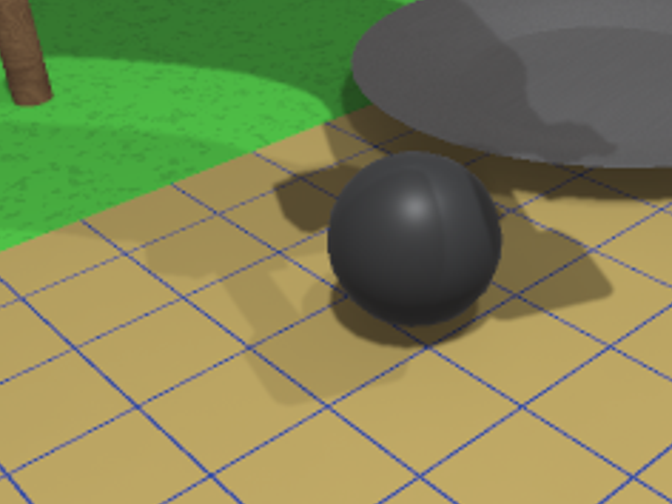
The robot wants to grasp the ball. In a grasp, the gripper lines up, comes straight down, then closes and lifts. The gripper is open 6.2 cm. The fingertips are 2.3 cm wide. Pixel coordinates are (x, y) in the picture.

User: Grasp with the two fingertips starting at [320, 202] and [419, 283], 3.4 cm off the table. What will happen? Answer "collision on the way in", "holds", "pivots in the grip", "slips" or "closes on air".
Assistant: holds
